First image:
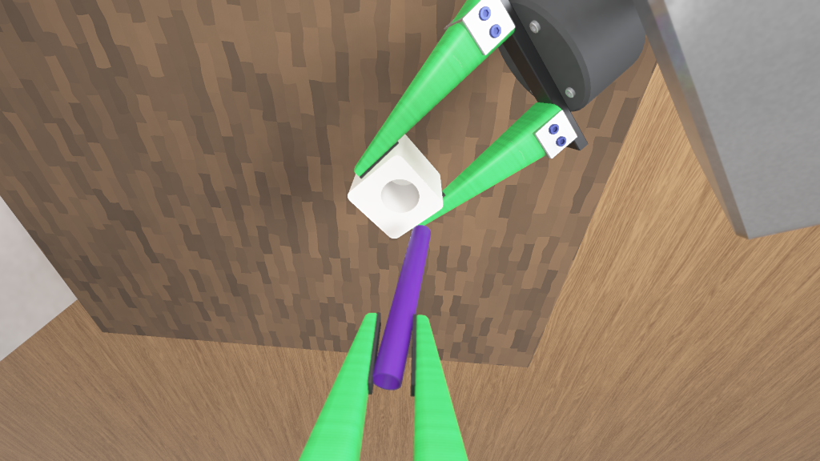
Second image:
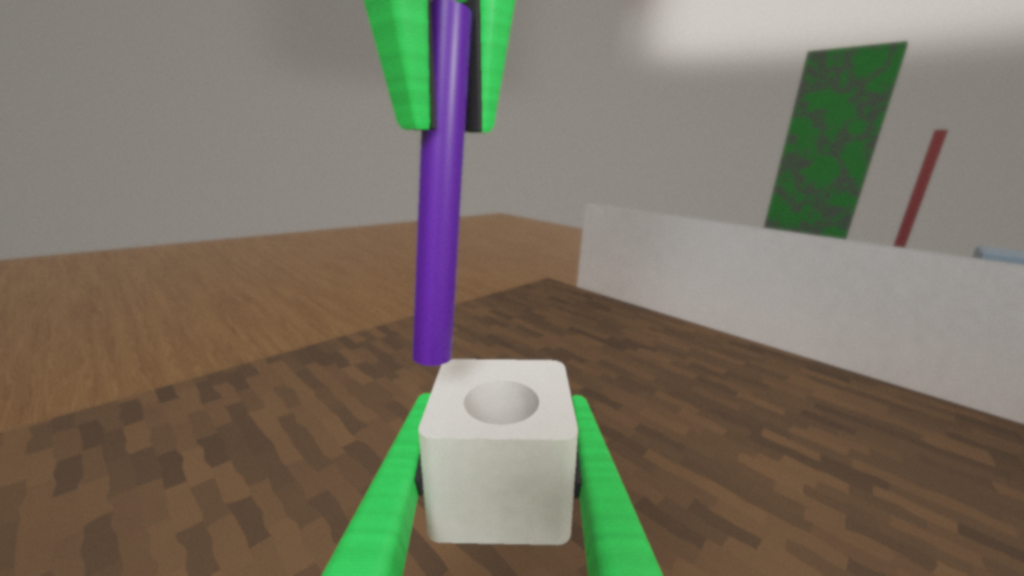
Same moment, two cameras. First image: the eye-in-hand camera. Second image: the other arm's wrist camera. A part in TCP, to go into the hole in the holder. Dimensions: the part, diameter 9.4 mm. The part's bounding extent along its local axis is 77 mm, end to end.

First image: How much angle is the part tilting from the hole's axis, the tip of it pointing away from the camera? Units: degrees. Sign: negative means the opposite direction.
-0.8
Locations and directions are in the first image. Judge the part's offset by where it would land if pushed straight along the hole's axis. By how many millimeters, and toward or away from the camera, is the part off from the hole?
13 mm away from the camera.
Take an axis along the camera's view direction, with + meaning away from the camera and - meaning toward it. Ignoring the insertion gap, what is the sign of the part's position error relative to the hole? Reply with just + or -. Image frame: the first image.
+
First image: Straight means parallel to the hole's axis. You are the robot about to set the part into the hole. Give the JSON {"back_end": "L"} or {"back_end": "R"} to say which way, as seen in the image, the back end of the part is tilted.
{"back_end": "L"}
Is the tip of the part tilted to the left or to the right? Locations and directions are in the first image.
The tip is tilted to the right.
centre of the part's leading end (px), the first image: [421, 232]
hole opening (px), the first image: [400, 196]
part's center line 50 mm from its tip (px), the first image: [402, 312]
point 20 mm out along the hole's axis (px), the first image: [397, 219]
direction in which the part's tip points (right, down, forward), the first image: [0.17, -0.58, 0.79]
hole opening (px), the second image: [501, 400]
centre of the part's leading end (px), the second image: [432, 357]
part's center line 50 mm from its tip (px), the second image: [442, 145]
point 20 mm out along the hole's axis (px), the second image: [501, 328]
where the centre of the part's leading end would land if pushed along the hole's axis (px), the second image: [434, 398]
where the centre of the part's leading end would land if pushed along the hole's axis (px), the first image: [421, 219]
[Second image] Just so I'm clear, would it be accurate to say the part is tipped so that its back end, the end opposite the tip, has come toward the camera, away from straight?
No
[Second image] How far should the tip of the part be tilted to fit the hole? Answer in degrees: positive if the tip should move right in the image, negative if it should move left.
+5.5°
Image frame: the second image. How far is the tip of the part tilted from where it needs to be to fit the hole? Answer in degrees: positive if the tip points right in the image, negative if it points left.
-5.5°
